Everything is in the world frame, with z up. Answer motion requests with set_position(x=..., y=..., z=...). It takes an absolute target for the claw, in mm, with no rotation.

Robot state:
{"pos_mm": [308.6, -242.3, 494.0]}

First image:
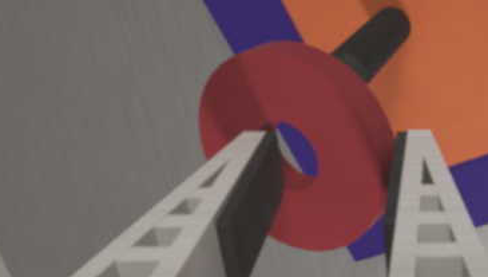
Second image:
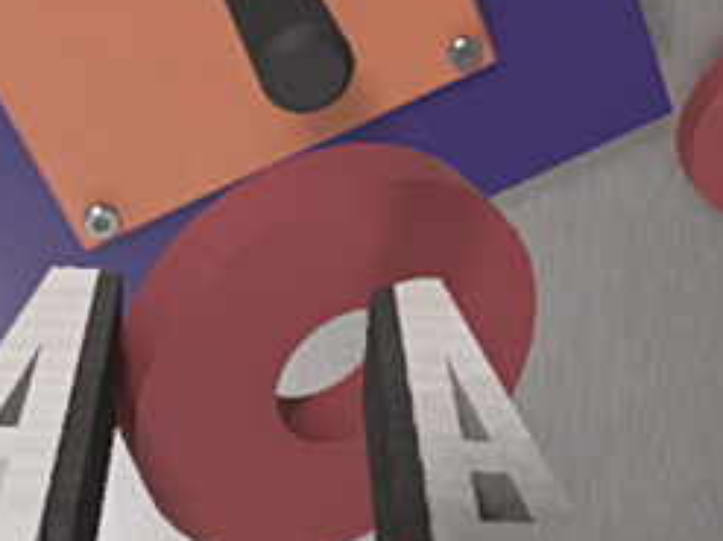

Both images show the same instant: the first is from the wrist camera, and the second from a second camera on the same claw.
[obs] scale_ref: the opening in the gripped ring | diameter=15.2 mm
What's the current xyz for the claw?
[308.6, -242.3, 494.0]
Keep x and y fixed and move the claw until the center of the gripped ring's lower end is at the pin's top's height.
set_position(x=308.6, y=-242.3, z=444.9)
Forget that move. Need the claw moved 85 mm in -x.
set_position(x=223.6, y=-242.3, z=494.0)
